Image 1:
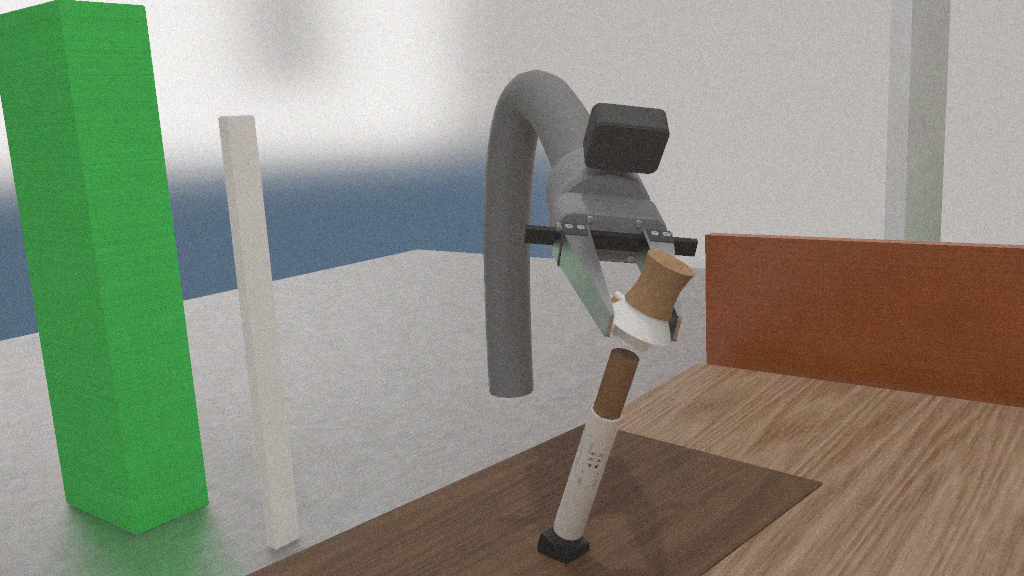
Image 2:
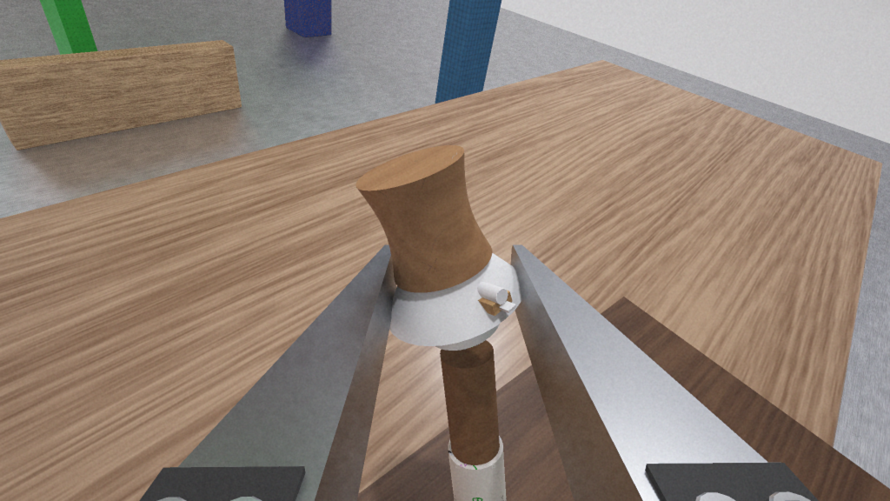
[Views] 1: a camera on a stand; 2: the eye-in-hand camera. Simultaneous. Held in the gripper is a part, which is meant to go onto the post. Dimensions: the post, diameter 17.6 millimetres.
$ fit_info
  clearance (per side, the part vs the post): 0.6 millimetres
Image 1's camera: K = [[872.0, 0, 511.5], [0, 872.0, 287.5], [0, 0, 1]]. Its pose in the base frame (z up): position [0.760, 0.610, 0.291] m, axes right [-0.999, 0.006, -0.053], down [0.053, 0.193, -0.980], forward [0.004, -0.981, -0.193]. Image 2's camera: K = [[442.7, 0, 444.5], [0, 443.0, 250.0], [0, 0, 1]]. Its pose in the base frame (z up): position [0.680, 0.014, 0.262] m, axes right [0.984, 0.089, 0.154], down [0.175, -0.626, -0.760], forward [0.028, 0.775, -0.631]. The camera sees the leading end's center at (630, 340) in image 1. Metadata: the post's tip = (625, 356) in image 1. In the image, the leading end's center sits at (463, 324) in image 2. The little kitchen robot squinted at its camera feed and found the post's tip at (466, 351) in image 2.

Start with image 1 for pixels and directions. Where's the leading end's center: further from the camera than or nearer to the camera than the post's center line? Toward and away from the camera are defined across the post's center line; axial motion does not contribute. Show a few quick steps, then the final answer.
Image 1: leading end at (630, 340), post at (625, 356)
Image 2: leading end at (463, 324), post at (466, 351)
Let g be the gap along the axis, d the offset away from image 1's camera, and s the offset to the right in image 1
s ≈ -0.2 mm
In image 1 it looks 9.8 mm out along the axis: 0.88 g + 0.48 d = 9.8
In image 2 it looks 8.2 mm out along the axis: 0.81 g - 0.55 d + 0.2 s = 8.2
Solving: g = 10.7 mm, d = 0.8 mm
=> Further
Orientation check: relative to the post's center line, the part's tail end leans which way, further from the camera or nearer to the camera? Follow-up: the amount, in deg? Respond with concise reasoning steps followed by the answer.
If it were straight, the part would be seen about 62° from end-on
It's seen about 70° from end-on
Its tail end leans 70 - 62 = 8° further from the camera, so its leading end points nearer to the camera
=> Further, 8°
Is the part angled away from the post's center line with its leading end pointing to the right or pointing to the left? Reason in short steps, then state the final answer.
Leading end at (630, 340)
50 mm back along its center line: (668, 267)
If it were straight, that would be at (654, 266)
The difference has a component of 14.2 px to the right
At about 1.77 px/mm, that's 14.2 / 1.77 = 8.0 mm
Its tail end leans asin(8.0 / 50) = 9° that way, so its leading end points to the left
=> Left
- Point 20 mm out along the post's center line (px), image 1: (634, 327)
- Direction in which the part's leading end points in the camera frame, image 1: [-0.40, 0.85, 0.34]
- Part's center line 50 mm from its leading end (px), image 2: (413, 178)
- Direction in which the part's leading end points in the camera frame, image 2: [0.29, 0.85, 0.43]
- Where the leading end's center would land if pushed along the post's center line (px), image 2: (466, 353)
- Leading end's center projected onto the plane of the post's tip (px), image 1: (625, 355)
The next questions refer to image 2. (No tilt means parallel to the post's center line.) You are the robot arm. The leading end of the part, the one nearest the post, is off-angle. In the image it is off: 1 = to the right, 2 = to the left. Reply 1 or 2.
1
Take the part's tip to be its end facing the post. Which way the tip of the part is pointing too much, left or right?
It points too much to the right.
